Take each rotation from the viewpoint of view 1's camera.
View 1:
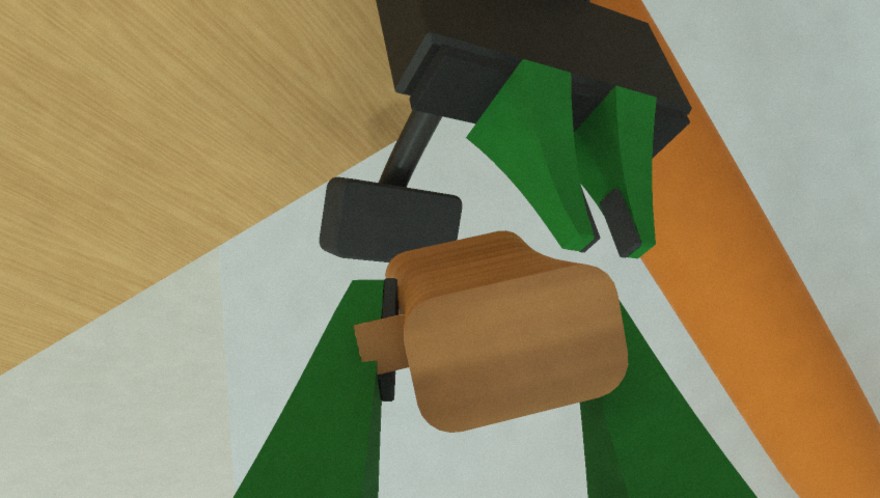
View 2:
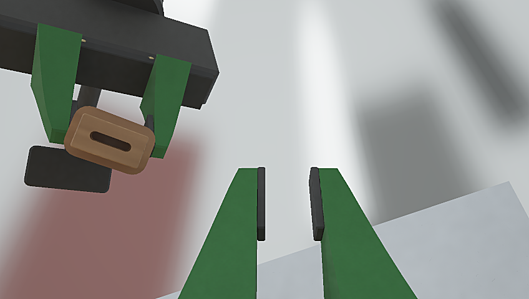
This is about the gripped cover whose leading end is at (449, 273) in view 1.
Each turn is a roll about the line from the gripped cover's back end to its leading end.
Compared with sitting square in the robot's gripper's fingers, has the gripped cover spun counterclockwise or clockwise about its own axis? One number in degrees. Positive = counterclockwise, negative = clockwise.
12
